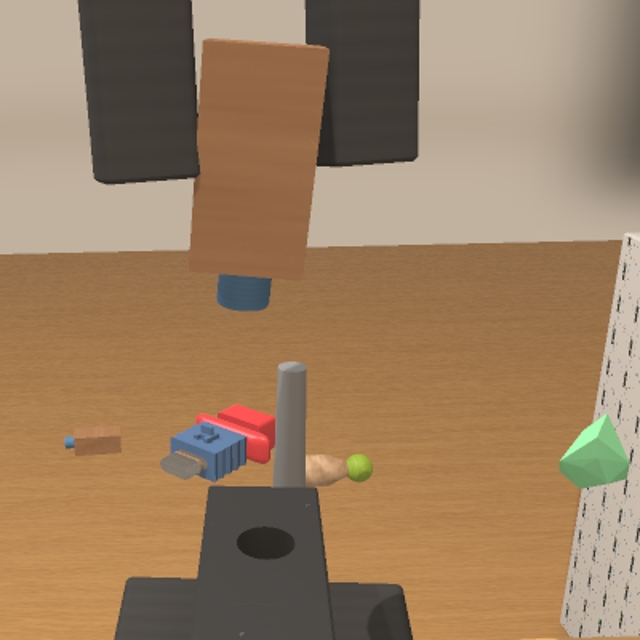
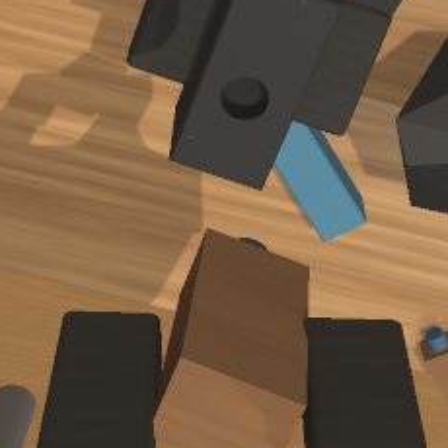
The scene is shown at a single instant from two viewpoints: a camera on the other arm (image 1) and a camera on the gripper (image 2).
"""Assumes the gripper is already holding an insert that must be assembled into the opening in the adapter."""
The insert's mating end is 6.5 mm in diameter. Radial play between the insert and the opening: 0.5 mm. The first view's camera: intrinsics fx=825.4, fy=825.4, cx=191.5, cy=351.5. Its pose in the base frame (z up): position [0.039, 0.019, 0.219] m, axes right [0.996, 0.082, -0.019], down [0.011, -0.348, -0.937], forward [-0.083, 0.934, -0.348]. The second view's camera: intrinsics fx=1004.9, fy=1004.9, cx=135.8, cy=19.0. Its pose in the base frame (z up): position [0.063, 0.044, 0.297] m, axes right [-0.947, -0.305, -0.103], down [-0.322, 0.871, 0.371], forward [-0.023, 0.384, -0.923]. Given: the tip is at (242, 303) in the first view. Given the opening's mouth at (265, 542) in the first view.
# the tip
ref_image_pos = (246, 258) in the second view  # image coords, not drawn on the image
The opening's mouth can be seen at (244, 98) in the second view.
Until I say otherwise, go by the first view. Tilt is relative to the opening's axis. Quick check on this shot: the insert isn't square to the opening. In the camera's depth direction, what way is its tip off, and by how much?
Away from the camera, 1.7°
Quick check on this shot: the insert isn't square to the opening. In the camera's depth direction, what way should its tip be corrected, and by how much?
Toward the camera, 1.7°
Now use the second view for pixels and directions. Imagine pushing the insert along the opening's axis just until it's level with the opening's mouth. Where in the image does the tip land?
(245, 146)
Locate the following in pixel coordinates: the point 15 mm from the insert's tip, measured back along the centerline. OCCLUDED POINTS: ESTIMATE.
(237, 330)
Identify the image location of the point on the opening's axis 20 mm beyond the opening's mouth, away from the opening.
(245, 165)
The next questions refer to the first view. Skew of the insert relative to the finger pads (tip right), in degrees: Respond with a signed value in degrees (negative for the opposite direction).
-4.9
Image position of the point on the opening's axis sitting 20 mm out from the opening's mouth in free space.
(266, 396)
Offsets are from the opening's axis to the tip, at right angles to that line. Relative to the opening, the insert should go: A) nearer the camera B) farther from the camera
A
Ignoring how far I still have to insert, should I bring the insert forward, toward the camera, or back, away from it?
I should bring it forward.
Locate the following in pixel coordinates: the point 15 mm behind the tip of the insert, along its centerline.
(253, 180)
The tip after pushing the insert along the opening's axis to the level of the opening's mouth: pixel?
(243, 510)
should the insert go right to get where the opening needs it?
yes
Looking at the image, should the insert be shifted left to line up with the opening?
No
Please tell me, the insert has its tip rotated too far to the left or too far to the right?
Too far to the left.
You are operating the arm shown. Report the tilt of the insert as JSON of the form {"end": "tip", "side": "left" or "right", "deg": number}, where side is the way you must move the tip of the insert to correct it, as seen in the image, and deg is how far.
{"end": "tip", "side": "right", "deg": 5.2}
